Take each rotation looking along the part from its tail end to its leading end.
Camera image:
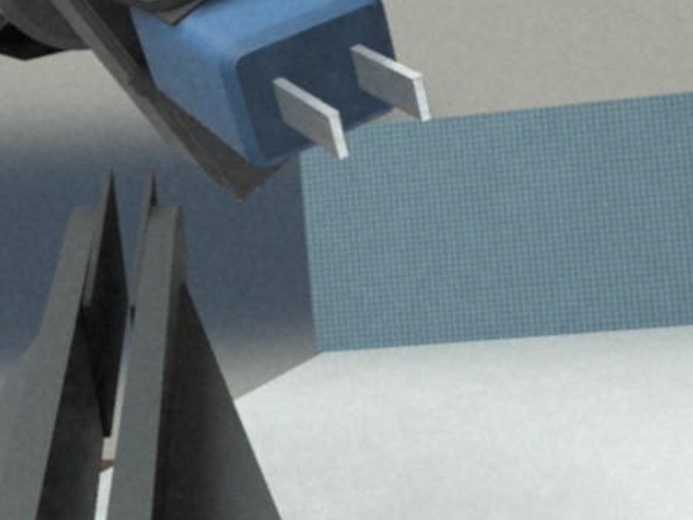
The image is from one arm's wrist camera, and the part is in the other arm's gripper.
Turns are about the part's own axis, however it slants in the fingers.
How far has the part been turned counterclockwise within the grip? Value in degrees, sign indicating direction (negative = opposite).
18
